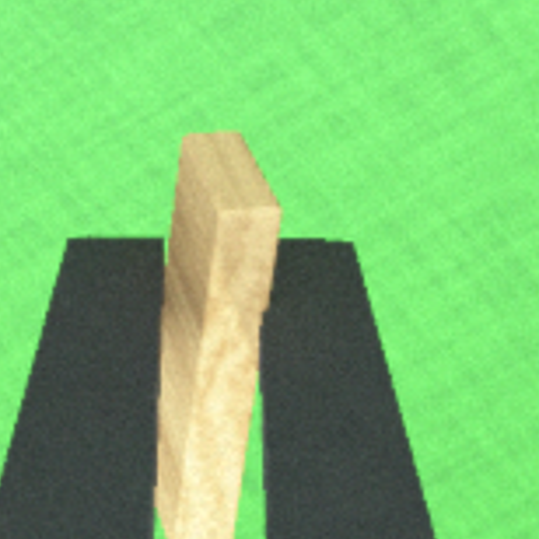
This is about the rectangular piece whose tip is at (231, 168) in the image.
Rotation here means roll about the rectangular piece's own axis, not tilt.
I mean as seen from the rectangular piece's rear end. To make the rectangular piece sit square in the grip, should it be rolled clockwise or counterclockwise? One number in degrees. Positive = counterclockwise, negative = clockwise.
17
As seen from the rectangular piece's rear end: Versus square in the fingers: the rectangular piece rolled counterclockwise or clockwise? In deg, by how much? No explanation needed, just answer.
clockwise, 17°
